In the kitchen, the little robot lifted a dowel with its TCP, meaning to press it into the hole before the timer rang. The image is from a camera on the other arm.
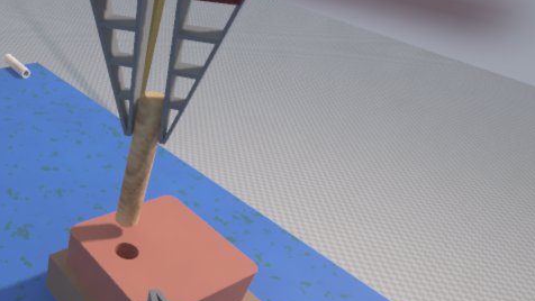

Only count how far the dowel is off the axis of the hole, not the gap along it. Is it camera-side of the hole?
No.
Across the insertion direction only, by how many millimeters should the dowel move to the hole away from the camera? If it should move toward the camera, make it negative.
-17.0 mm
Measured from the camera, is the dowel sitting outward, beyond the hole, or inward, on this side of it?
Outward
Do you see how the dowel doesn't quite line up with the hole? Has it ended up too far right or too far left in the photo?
It's ended up too far left.
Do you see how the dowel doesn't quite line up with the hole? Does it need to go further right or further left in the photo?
It needs to go further right.
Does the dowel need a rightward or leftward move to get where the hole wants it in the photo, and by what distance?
Rightward, 4.1 mm
